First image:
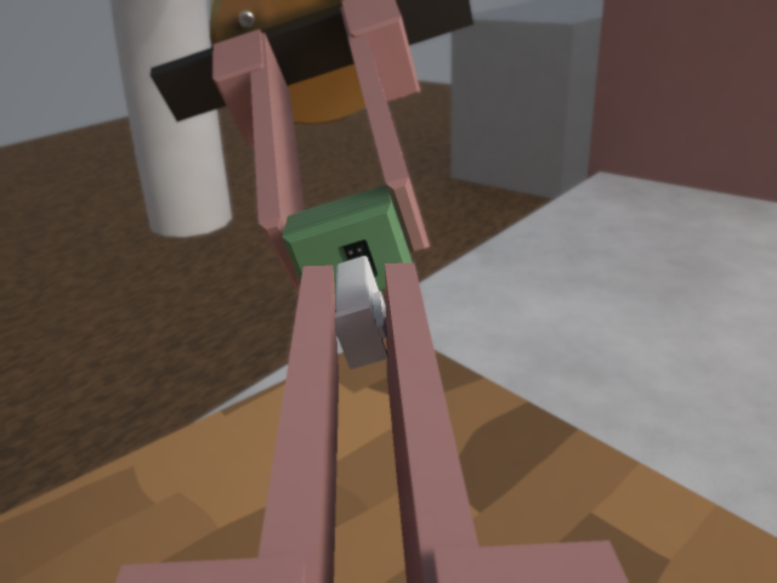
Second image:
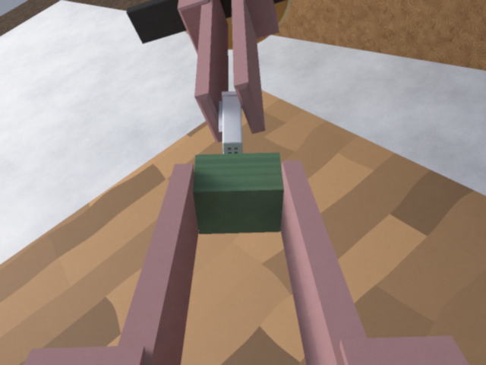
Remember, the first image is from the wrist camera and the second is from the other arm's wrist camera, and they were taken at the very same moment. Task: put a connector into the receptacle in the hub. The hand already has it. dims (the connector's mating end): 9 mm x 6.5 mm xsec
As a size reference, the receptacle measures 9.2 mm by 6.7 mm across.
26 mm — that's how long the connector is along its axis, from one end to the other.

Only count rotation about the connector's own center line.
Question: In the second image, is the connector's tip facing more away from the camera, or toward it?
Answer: Toward
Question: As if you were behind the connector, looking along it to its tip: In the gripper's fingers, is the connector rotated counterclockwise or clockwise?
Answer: Counterclockwise
